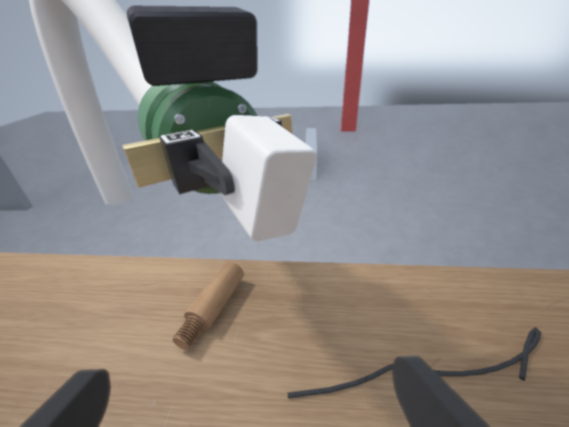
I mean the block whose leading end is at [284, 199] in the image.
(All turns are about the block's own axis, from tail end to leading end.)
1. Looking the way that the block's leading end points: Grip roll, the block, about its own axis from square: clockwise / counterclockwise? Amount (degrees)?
12° counterclockwise
